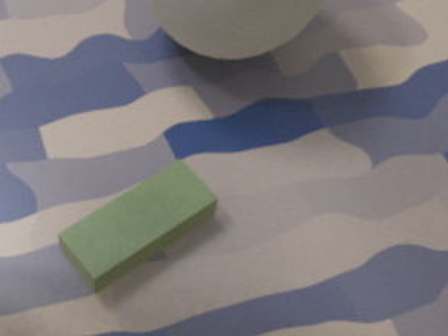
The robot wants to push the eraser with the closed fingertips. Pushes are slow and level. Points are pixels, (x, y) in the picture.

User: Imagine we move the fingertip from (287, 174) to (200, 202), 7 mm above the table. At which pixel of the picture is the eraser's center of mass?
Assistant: (138, 224)

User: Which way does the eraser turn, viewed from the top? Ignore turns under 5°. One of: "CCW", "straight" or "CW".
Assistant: straight
